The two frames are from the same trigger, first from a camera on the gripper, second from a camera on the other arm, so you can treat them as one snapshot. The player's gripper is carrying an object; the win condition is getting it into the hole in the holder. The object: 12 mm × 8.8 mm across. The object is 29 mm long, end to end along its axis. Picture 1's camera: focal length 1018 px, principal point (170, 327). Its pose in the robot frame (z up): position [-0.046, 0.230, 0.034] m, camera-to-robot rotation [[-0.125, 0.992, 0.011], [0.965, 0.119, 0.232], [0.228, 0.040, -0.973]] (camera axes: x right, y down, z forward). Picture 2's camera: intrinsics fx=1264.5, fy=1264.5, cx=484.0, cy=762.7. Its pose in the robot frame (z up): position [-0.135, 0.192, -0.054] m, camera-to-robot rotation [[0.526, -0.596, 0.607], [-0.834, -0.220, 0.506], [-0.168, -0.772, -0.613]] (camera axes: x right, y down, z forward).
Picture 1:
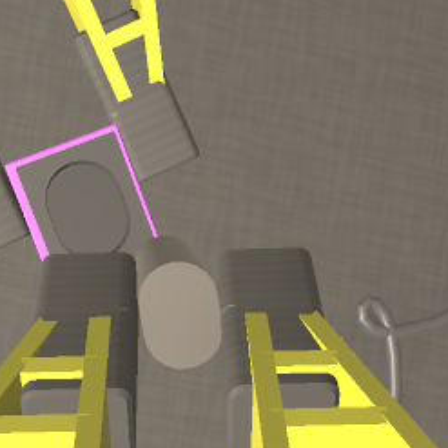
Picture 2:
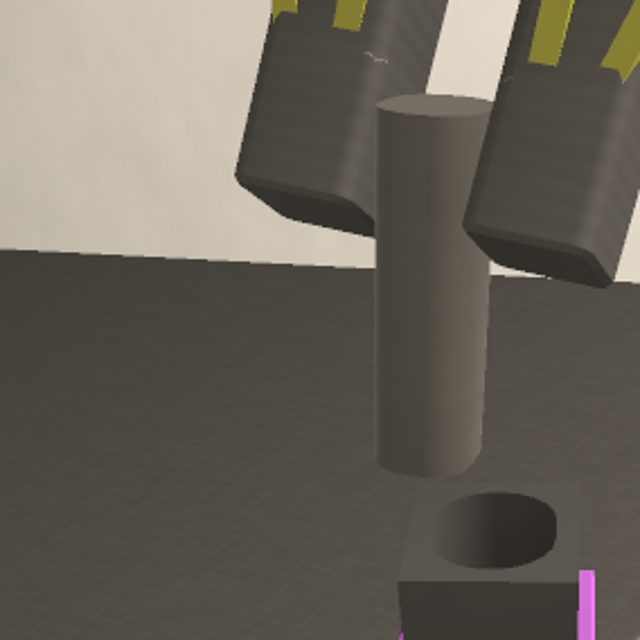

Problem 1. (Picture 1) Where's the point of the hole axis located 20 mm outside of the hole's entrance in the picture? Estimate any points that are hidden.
(92, 208)
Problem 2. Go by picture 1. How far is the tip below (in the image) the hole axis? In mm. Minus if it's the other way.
9.3
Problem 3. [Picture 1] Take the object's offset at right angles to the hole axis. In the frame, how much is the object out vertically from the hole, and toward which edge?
9.3 mm, toward the bottom edge
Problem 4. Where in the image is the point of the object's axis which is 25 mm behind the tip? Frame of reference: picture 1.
(178, 310)
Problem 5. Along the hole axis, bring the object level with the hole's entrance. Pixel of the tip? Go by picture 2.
(429, 464)
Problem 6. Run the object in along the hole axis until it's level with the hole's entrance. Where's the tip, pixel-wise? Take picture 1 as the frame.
(166, 278)
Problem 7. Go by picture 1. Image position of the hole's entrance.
(88, 210)
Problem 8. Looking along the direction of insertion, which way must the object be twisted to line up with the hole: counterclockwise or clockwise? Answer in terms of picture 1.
counterclockwise
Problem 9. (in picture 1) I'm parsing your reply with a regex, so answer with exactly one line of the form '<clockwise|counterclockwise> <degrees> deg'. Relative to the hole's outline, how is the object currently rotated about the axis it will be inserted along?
clockwise 11 deg
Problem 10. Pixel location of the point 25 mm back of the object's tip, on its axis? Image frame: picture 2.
(437, 153)
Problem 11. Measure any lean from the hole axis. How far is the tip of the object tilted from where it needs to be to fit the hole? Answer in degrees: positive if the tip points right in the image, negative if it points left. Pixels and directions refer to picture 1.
+3°
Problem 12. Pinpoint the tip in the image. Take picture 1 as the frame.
(167, 279)
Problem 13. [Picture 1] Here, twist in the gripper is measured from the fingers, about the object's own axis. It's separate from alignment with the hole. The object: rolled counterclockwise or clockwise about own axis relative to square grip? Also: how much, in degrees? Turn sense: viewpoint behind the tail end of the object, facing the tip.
Counterclockwise, 8°
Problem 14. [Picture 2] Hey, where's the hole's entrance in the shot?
(494, 528)
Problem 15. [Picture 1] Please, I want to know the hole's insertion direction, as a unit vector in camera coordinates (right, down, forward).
[-0.11, -0.10, 0.99]
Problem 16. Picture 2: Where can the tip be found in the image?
(428, 452)
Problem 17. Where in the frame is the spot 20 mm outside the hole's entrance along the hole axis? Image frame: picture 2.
(487, 286)
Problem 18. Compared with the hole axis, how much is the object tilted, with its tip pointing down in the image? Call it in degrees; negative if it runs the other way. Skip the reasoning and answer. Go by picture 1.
-5
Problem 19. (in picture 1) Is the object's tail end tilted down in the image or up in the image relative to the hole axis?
Down
